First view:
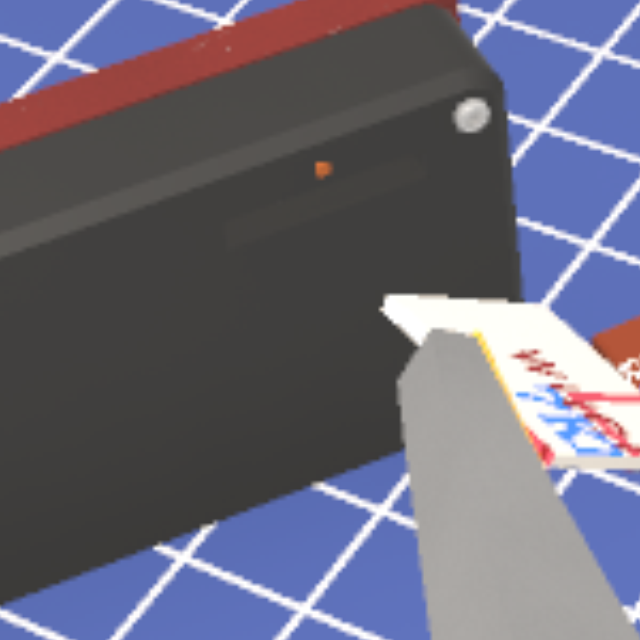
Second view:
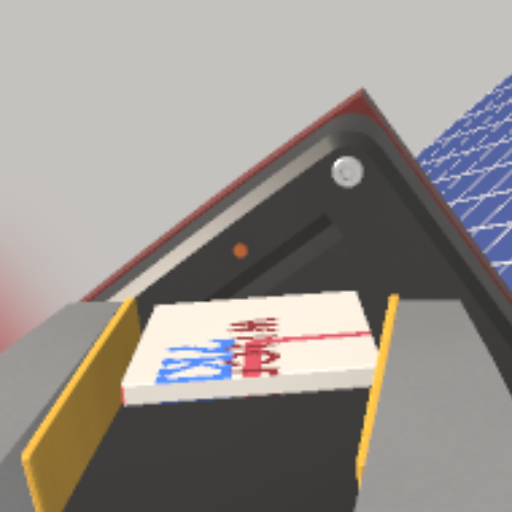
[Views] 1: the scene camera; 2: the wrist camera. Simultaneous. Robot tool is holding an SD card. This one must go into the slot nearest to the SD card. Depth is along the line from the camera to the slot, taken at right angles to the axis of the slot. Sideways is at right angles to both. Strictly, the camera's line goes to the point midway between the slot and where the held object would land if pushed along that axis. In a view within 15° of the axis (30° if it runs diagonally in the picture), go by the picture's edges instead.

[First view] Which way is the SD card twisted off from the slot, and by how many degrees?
Clockwise, 34°
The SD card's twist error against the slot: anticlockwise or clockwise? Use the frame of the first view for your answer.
The twist error is clockwise.
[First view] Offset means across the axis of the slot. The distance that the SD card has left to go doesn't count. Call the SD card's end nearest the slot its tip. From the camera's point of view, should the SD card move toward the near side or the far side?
Toward the far side.
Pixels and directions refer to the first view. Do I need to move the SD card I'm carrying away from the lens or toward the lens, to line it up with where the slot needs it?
I need to move it away from the lens.
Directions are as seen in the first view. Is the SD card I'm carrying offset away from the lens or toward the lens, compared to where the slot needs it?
It's offset toward the lens.
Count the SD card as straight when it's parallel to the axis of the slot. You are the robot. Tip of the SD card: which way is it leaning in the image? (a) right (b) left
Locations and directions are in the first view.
b
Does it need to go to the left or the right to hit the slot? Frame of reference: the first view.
left
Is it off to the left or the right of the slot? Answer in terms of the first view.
right
